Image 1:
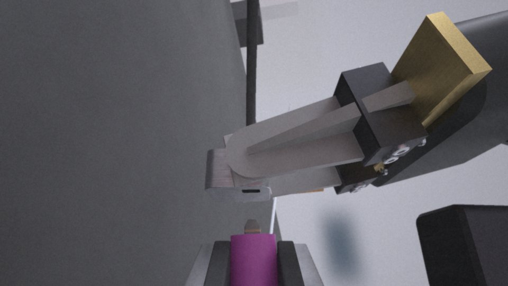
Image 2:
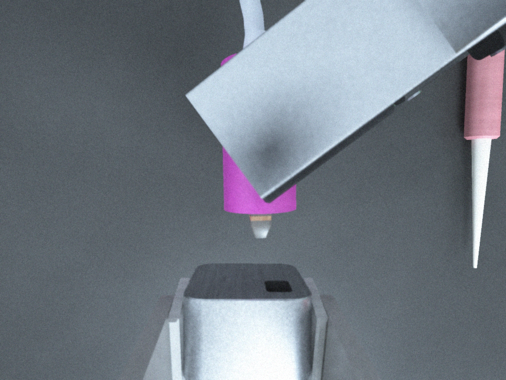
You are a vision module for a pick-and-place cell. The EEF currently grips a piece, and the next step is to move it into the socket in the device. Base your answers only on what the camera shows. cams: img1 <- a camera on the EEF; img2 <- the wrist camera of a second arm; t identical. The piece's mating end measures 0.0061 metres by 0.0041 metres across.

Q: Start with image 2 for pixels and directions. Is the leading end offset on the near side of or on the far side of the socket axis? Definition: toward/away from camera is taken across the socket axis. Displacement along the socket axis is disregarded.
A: Near side
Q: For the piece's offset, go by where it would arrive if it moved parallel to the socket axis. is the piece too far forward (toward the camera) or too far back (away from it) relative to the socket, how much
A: too far forward, 0.6 mm
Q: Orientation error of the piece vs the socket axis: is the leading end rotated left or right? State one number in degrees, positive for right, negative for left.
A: 2
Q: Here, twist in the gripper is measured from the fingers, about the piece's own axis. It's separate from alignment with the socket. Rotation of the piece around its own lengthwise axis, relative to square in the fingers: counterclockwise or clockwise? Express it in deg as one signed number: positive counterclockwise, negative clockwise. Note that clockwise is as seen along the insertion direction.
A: 4
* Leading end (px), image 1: (252, 219)
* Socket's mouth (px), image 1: (251, 191)
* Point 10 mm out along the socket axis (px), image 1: (251, 217)
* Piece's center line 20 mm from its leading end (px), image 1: (253, 277)
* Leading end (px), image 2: (260, 236)
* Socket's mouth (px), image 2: (277, 286)
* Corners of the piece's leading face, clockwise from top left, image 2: (254, 235), (265, 234), (266, 238), (255, 238)
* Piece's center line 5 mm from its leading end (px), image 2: (260, 212)
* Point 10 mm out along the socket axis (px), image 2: (278, 237)
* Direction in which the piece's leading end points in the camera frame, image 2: [0.02, 1.00, 0.06]
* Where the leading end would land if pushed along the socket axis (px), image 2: (259, 286)
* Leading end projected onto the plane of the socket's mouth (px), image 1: (252, 193)
